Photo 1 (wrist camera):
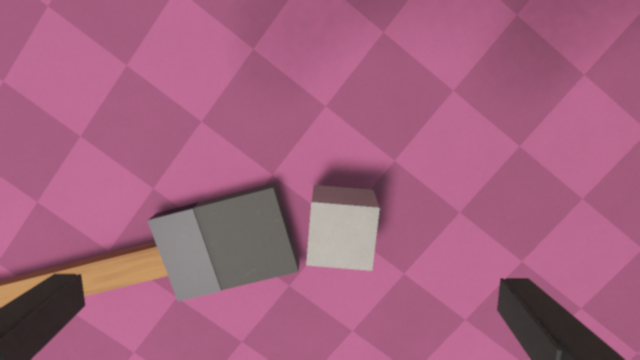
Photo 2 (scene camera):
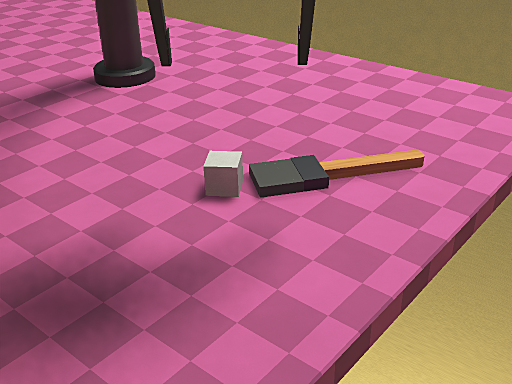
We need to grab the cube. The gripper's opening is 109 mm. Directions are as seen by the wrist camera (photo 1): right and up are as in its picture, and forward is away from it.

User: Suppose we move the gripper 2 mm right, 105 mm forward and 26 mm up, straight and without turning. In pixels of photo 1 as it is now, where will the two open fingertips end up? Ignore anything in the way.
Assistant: [197, 185] and [419, 187]

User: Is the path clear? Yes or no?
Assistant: Yes
